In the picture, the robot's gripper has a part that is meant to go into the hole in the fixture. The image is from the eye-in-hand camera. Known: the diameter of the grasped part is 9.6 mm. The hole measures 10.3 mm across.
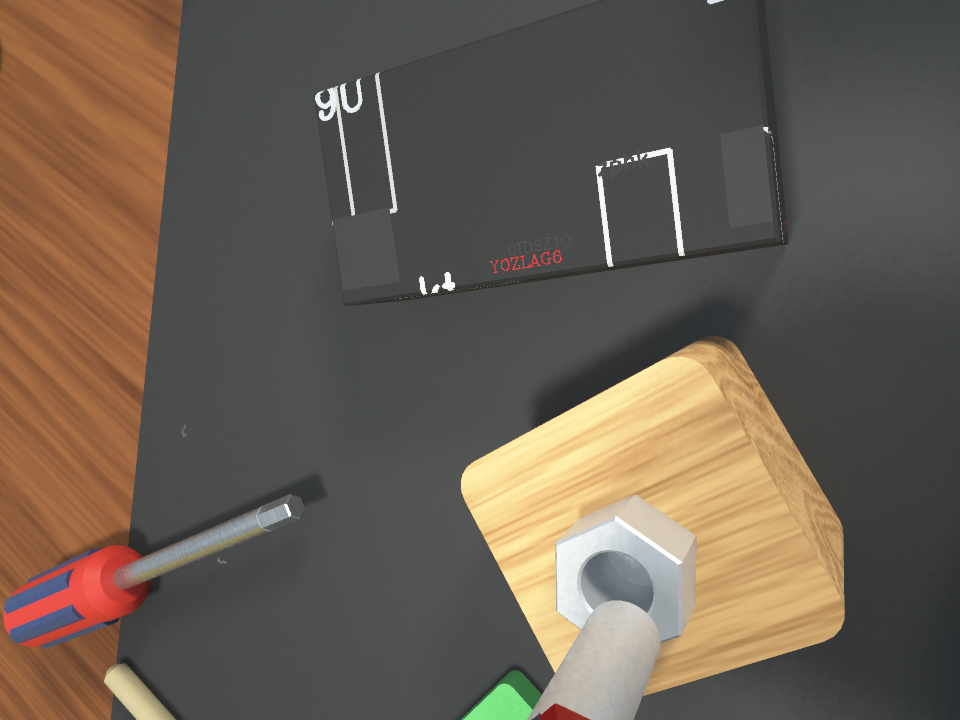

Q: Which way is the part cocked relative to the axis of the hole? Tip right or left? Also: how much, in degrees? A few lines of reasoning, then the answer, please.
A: Tip at (623,635)
10 mm back along its center line: (602,677)
If it were straight, that would be at (600,675)
The difference has a component of 2.5 px right
At about 8.56 px/mm, that's 2.5 / 8.56 = 0.3 mm
Its tail end leans asin(0.3 / 10) = 2° that way, so its tip points left
Answer: Left, 2°
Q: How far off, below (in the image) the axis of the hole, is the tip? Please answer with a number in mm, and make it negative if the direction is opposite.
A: 3.0
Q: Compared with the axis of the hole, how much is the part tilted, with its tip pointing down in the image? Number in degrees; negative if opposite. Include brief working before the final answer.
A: Tip at (623,635)
10 mm back along its center line: (602,677)
If it were straight, that would be at (600,675)
The difference has a component of 1.8 px down in the image
At about 7.93 px/mm, that's 1.8 / 7.93 = 0.2 mm
Its tail end leans asin(0.2 / 10) = 1° that way, so its tip points up in the image
Answer: -1
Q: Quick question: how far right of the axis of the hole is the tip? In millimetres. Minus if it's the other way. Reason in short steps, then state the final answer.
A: Tip at (623,635), hole at (615,589)
Gap along the axis ≈ 6.4 mm
Pushed straight in, it lands at (635,614)
Its miss has a component of 21.2 px right
Scale that way ≈ 7.29 px/mm
Offset = 21.2 / 7.29 = 2.9 mm
Answer: 2.9
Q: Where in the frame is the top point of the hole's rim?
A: (616,553)
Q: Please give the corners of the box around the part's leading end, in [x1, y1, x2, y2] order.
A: [587, 600, 660, 670]
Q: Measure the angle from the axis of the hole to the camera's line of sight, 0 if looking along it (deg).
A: 29°
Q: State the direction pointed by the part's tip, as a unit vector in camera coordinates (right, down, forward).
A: [0.42, -0.15, 0.90]
